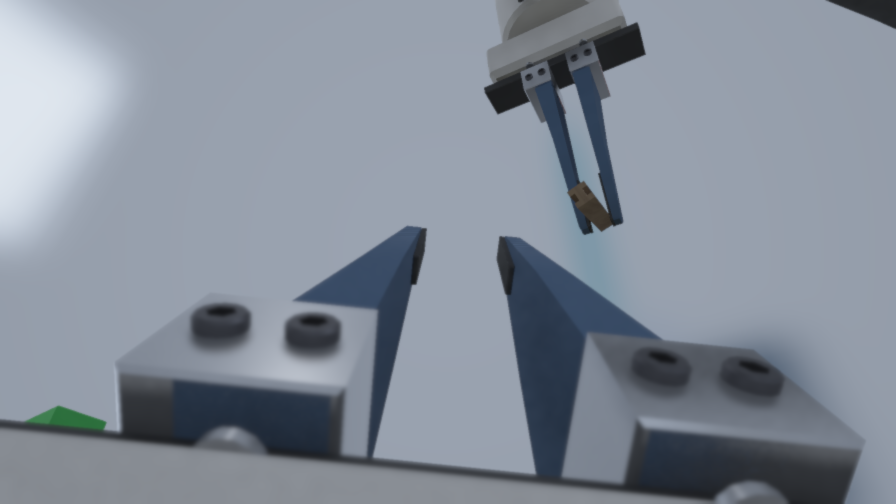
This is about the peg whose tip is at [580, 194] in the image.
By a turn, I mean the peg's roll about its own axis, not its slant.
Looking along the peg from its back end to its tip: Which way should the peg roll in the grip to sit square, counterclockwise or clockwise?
Counterclockwise

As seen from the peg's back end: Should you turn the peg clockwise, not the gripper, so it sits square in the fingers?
No
